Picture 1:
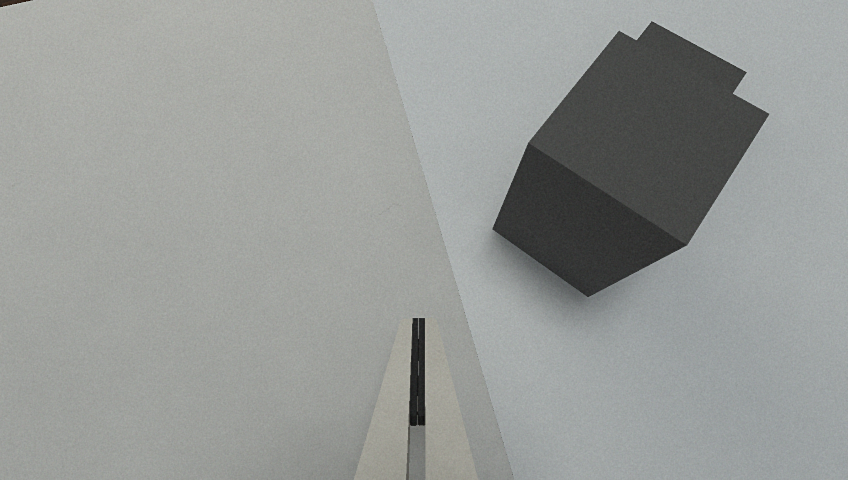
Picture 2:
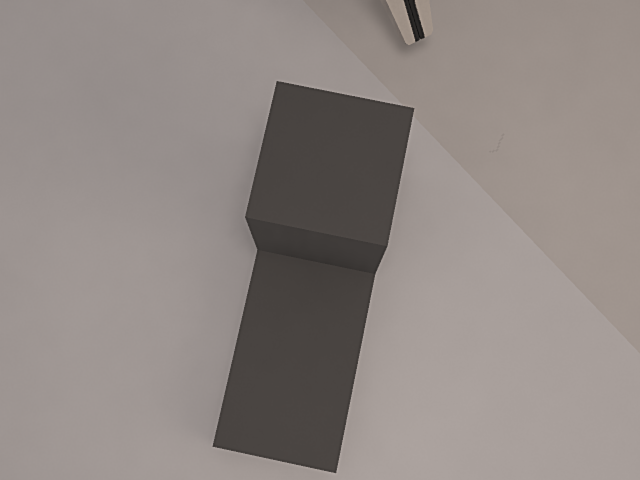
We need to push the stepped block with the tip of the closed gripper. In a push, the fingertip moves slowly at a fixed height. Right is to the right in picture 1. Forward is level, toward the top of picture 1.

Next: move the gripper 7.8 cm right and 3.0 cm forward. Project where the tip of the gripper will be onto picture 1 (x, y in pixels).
(636, 238)

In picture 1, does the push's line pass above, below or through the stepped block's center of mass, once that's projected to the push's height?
Below it

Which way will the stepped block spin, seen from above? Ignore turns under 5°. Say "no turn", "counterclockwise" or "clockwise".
counterclockwise

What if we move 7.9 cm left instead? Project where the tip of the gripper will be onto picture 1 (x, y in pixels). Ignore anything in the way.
(189, 322)

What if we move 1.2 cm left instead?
(384, 322)
